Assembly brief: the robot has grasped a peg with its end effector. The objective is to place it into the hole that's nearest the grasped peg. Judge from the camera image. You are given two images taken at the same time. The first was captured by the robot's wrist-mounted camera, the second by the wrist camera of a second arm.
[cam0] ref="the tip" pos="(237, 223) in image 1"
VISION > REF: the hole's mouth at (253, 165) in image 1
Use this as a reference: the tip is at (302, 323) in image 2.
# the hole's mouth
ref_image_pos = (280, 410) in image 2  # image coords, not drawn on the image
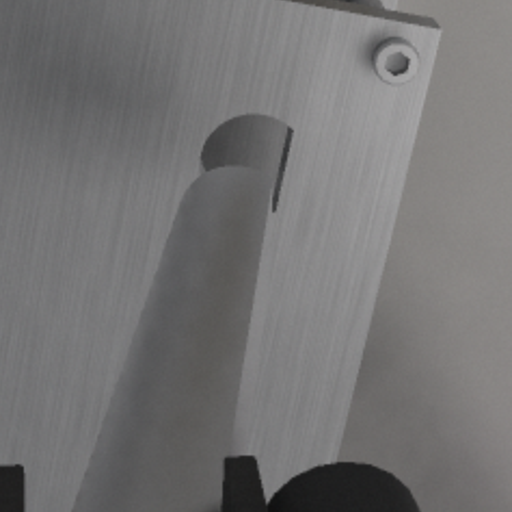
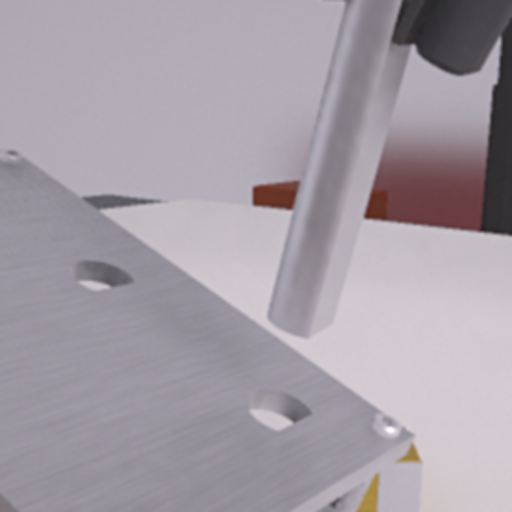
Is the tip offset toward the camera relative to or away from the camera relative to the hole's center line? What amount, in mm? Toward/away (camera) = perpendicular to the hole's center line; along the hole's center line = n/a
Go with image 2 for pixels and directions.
Away, 1.8 mm
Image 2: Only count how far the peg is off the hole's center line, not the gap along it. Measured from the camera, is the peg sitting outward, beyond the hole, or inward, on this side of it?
Outward
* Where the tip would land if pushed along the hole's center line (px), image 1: (233, 158)
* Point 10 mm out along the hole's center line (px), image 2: (295, 372)
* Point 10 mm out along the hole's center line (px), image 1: (257, 195)
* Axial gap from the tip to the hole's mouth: 20.5 mm
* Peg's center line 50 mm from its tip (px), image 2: (367, 84)
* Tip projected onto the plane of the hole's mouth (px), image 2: (270, 401)
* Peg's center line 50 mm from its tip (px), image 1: (180, 483)
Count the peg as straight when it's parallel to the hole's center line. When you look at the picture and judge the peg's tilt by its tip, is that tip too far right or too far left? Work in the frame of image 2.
The tip is too far right.
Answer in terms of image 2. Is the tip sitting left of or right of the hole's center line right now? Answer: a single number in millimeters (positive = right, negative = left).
-2.6
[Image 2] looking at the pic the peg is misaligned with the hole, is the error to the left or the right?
to the left
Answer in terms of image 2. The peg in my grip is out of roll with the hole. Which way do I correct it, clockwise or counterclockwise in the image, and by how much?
Clockwise, by 10°.
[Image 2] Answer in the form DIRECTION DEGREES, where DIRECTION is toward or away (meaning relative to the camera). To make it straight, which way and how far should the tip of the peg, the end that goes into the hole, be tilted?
away 3
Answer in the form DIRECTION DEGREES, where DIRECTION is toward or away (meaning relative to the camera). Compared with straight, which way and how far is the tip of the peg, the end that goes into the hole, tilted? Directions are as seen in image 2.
toward 3
